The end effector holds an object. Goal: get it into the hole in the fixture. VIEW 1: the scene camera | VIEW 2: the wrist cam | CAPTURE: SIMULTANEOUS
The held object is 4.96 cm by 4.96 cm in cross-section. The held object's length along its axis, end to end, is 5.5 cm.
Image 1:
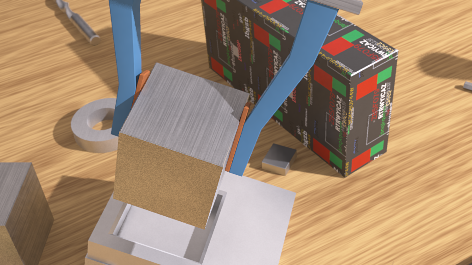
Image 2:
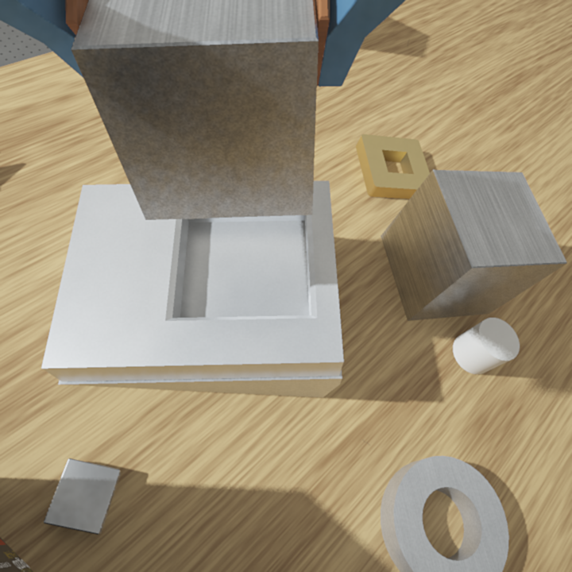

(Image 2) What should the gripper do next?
Tilt the object's tail end 4 degrees towards the camera, pivoting on its leading end. Move the object 1.5 mm left and 9.9 mm towards the camera. Then guide it straight in.
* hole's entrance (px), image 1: (170, 211)
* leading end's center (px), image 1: (174, 178)
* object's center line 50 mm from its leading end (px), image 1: (186, 117)
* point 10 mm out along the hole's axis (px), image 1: (172, 201)
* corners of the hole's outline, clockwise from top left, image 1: (144, 167), (223, 193), (199, 260), (112, 232)
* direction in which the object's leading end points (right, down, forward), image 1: [-0.19, 0.63, 0.75]
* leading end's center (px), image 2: (232, 158)
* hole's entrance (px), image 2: (242, 254)
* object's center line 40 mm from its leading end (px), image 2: (213, 40)
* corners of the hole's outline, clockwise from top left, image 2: (182, 202), (306, 200), (311, 313), (171, 315)
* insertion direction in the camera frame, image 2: [0.00, 0.46, 0.89]
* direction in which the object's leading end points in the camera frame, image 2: [0.03, 0.52, 0.86]
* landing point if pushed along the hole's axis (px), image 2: (243, 233)
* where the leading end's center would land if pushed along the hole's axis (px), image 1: (165, 224)
